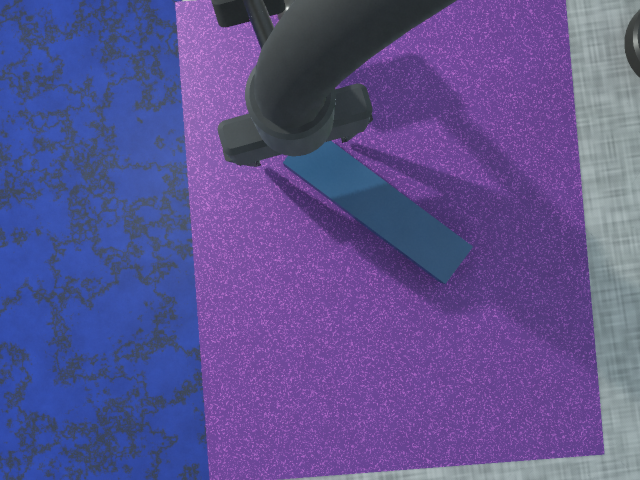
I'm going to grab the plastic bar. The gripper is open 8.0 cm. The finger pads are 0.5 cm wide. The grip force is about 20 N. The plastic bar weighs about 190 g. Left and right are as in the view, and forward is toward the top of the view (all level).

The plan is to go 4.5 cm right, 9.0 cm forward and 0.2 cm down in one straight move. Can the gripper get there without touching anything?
Yes.
